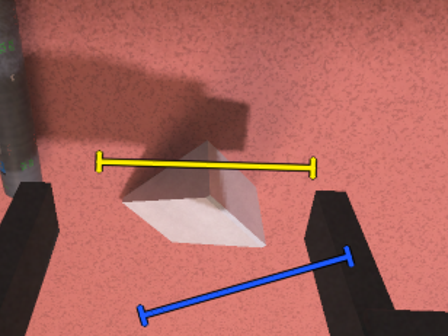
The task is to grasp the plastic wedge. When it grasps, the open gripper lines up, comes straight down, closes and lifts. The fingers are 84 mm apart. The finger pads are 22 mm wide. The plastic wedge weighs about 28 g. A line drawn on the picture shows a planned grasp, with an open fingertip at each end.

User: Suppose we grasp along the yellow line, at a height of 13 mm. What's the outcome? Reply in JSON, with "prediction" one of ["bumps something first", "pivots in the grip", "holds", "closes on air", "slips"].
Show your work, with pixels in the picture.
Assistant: Open fingertips: (99, 161) and (313, 168)
Way in: clear.
The fingers overlap it by 20 mm from their tips.
They meet a corner or a slope.
That's too steep for friction to hold.
Answer: {"prediction": "slips"}
